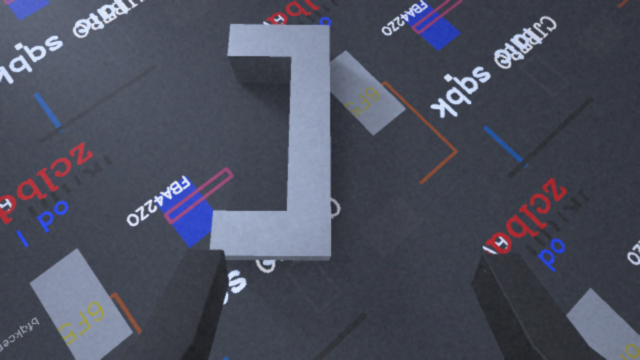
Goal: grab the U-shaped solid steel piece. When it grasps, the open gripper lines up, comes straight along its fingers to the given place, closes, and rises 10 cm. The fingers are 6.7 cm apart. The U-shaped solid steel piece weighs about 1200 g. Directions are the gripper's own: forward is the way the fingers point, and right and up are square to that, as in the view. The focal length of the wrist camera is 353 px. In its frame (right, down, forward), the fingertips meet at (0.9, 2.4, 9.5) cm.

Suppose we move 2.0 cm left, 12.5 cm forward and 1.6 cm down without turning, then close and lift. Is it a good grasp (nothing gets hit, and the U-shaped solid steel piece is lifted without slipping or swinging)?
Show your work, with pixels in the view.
Open fingertips: (242, 126) and (356, 128)
Their height above the table: 2.5 cm
Way in: clear.
The fingers overlap it by 1.6 cm from their tips.
Width at the pads: 2.3 cm
Once gripped, the pads press on it head-on.
Weight: about 1200 g
Center of mass: (292, 138)
The pads can hold that.
Answer: Yes.

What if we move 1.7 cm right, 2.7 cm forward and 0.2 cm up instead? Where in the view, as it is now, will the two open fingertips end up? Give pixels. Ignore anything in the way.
(294, 200) and (496, 203)

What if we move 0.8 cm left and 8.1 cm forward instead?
(248, 133) and (394, 136)

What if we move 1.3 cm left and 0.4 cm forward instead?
(181, 255) and (423, 259)

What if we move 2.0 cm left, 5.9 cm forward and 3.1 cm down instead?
(218, 217) and (366, 220)

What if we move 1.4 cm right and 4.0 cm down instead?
(285, 352) and (487, 354)

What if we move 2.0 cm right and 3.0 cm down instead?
(304, 335) and (516, 337)

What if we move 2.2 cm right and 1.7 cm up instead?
(308, 219) and (582, 223)

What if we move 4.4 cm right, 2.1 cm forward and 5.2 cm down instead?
(364, 320) and (531, 322)
